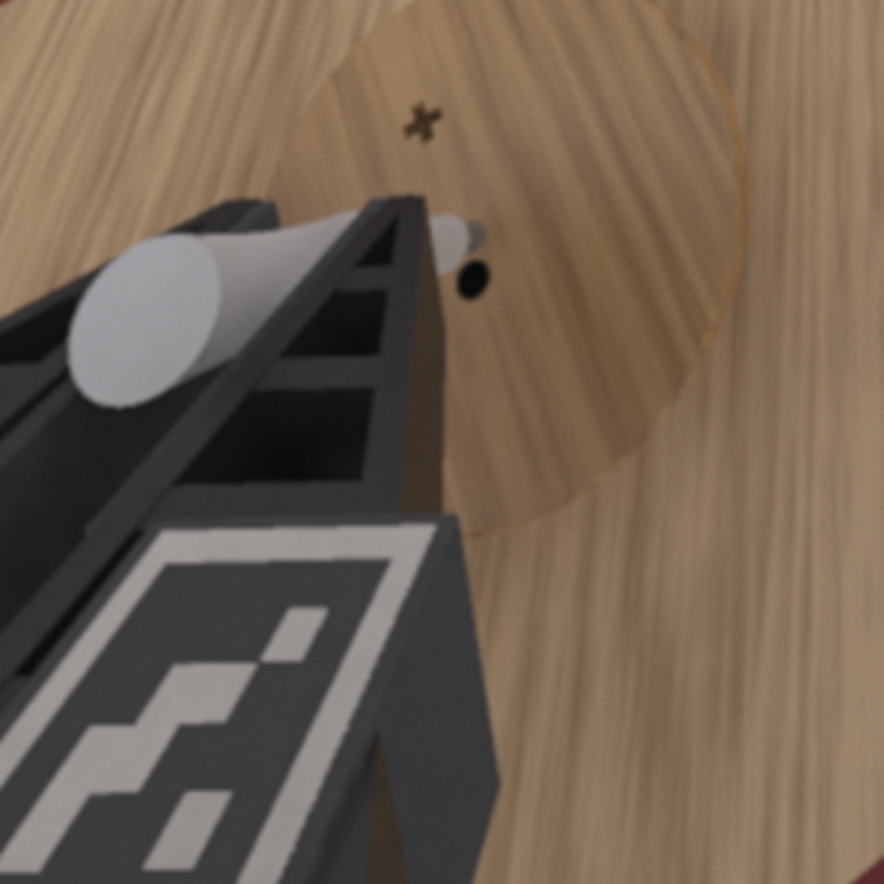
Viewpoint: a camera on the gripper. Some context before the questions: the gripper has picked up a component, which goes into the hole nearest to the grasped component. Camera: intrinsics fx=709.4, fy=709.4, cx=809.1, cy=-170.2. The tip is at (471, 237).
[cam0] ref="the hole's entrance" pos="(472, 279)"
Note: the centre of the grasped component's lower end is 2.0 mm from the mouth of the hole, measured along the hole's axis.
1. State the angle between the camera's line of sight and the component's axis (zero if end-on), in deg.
24.0°
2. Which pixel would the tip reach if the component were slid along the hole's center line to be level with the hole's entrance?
(479, 235)
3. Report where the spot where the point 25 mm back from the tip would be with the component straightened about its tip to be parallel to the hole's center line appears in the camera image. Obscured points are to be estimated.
(348, 262)
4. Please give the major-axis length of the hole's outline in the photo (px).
41 px
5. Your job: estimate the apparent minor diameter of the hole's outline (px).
32 px
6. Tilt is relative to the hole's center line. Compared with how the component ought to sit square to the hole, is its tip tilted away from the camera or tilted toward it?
Away from the camera
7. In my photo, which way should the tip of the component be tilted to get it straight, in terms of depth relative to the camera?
Toward the camera
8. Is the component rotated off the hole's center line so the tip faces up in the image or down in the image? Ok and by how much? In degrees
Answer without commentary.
up, 1.0°
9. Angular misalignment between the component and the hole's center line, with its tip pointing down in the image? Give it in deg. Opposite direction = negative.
-1.0
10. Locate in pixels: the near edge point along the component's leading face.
(487, 233)
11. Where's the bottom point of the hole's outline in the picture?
(473, 299)
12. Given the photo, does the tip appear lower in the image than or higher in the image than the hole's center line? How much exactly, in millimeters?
higher, 5.1 mm
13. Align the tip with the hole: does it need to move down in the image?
yes
